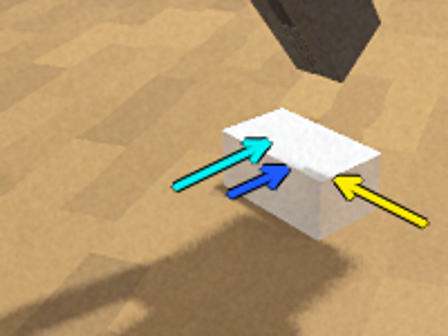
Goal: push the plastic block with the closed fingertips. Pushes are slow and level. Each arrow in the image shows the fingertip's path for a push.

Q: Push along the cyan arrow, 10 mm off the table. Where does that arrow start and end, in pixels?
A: From (176, 186) to (266, 143)

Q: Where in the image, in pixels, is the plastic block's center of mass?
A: (299, 169)

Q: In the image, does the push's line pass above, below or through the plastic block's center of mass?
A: Above it

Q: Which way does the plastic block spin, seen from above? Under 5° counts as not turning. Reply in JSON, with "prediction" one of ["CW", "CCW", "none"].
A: {"prediction": "CW"}
